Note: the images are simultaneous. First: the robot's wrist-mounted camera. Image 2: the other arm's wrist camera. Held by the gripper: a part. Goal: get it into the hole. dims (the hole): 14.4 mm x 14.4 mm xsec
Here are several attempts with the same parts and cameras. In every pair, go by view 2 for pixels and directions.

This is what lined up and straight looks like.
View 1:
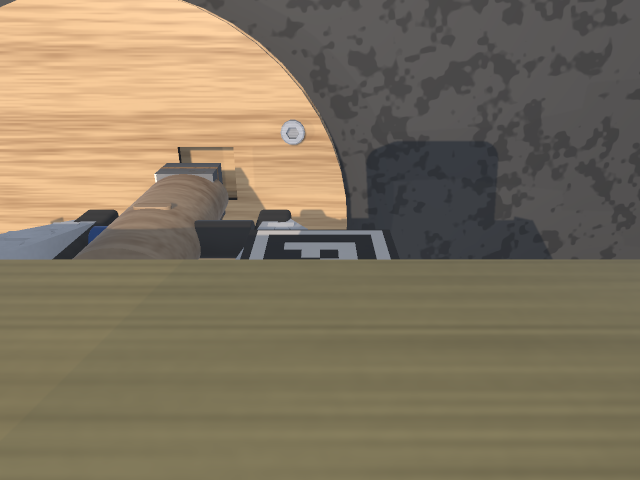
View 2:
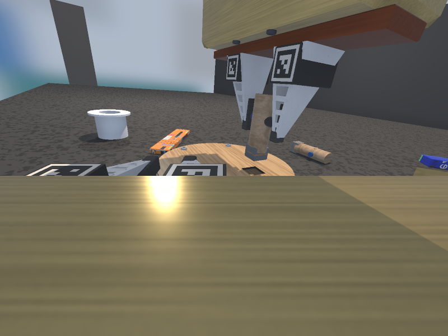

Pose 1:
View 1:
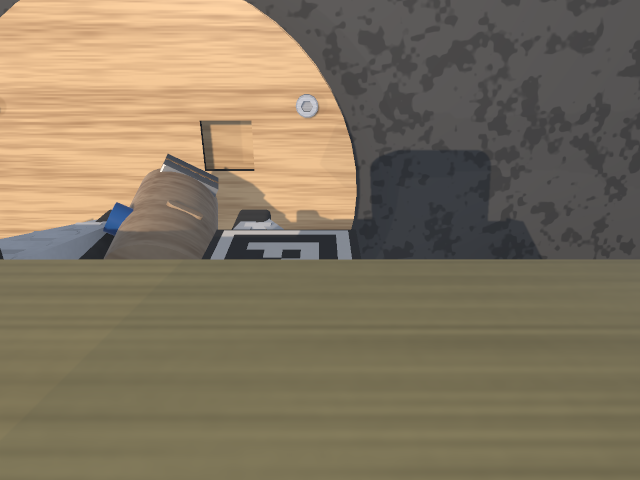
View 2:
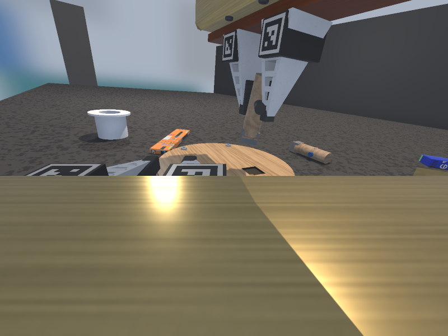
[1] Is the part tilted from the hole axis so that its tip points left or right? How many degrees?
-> 7° left
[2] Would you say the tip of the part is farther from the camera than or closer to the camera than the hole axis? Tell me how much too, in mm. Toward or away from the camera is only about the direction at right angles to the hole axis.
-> 2.6 mm farther
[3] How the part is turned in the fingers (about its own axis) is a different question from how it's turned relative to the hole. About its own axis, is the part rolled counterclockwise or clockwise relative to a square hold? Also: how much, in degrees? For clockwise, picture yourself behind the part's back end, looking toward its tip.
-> 31° clockwise

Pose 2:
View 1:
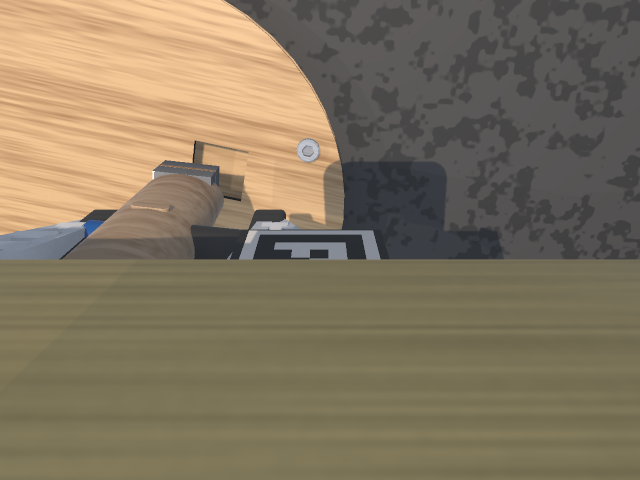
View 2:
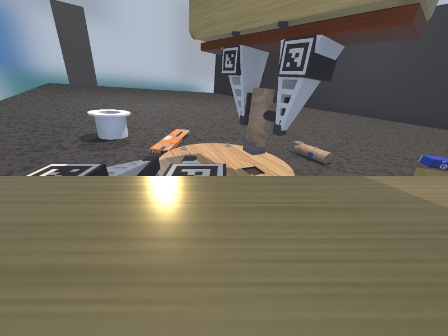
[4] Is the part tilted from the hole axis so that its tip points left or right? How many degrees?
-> 0°
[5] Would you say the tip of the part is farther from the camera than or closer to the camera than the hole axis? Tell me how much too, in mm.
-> 2.2 mm farther
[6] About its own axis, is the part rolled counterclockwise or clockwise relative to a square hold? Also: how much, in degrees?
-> 7° clockwise

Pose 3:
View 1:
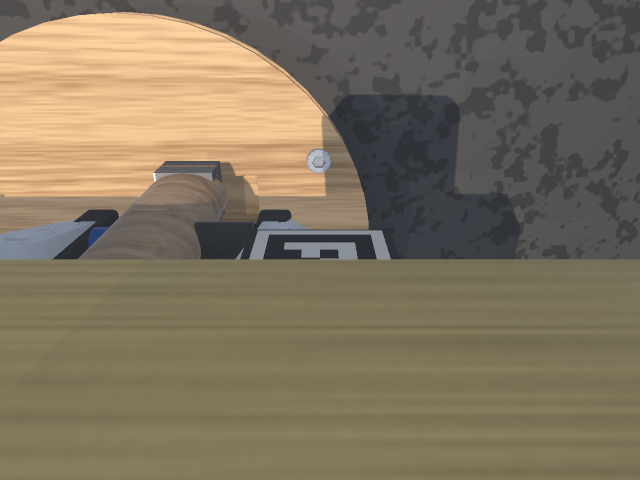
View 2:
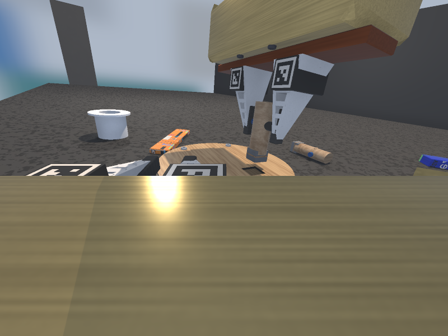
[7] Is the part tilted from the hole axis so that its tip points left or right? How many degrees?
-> 1° right
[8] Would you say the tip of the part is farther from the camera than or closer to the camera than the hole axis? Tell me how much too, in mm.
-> 9.8 mm farther
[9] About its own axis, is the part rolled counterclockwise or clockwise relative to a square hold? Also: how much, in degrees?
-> 0°
